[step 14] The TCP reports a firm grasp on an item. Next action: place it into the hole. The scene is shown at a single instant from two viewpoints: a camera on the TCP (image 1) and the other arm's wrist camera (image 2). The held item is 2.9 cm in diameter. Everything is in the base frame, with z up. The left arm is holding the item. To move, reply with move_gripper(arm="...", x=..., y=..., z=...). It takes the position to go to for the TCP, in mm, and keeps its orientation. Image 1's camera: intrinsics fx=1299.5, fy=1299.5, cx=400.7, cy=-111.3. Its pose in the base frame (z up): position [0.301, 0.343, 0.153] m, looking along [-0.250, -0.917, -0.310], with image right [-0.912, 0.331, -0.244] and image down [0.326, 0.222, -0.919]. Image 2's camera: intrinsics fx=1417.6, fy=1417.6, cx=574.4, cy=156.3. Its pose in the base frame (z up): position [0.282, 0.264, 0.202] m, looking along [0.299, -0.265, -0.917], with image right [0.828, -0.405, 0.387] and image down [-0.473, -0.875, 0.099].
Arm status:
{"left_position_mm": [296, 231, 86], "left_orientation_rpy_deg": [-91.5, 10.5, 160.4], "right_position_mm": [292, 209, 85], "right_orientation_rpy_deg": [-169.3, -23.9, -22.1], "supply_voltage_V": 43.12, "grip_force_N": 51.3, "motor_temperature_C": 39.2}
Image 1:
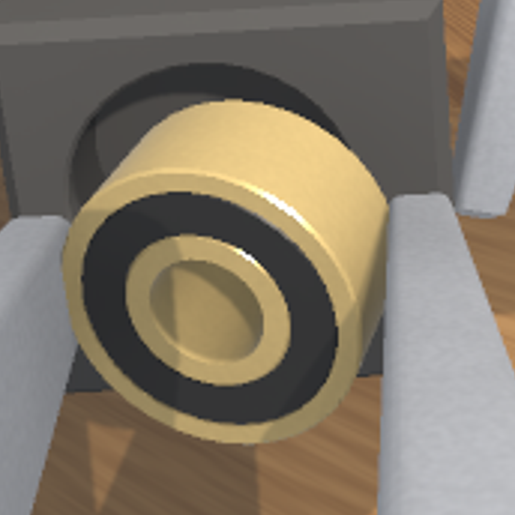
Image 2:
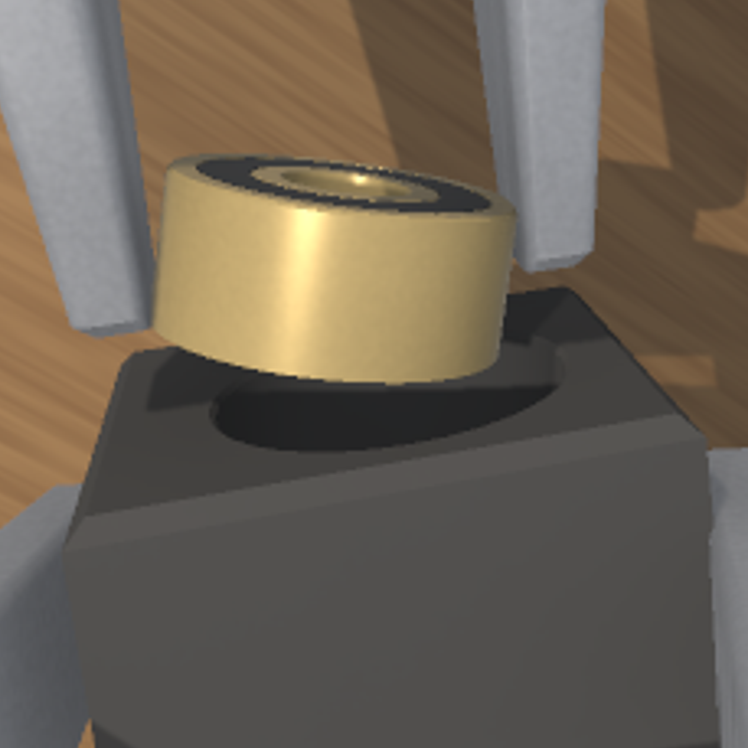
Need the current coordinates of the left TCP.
[296, 231, 86]
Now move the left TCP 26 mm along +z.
move_gripper(arm="left", x=296, y=231, z=112)
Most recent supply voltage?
43.12 V
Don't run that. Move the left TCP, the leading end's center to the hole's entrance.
move_gripper(arm="left", x=299, y=225, z=88)
